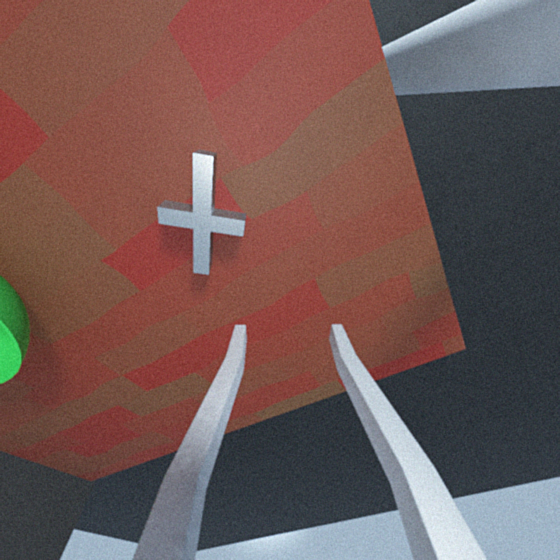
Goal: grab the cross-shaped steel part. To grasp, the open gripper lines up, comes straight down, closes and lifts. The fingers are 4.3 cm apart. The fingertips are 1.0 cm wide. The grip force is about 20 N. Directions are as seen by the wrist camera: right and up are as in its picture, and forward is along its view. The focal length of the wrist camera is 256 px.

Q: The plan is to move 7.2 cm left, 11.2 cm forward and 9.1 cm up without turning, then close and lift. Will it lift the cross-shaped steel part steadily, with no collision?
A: No.

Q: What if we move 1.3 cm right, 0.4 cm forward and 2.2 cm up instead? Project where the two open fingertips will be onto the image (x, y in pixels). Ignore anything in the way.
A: (271, 288) and (353, 288)

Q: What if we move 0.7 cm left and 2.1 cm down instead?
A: (233, 373) and (317, 372)
